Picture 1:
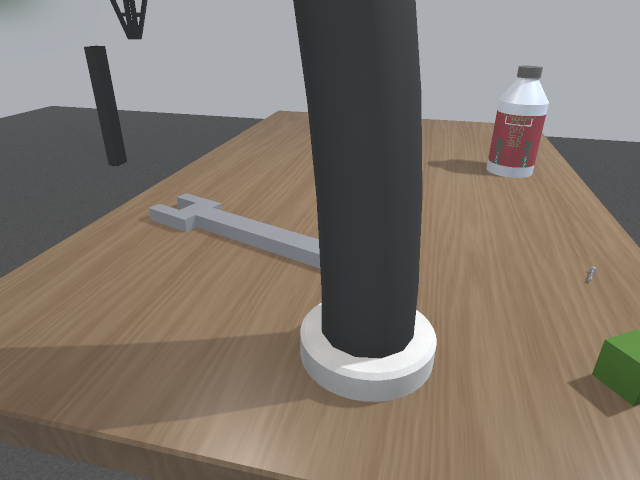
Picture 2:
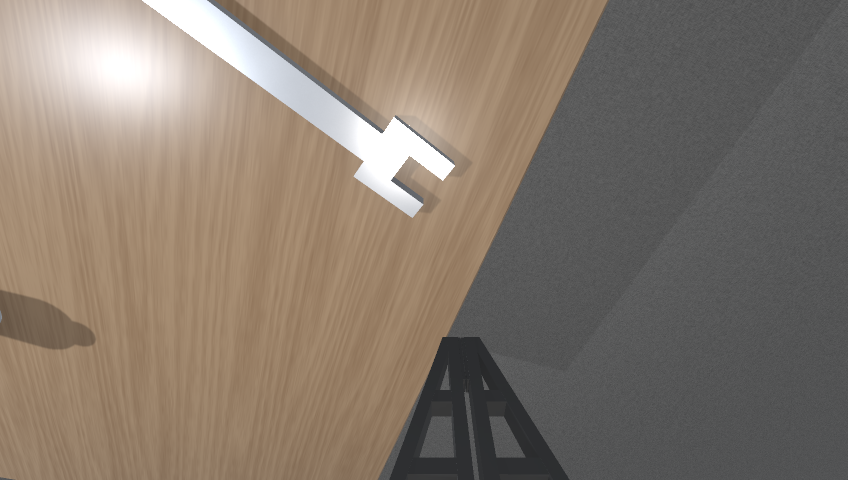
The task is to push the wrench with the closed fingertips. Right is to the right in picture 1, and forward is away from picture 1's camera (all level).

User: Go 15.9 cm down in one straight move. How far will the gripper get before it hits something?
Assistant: All the way
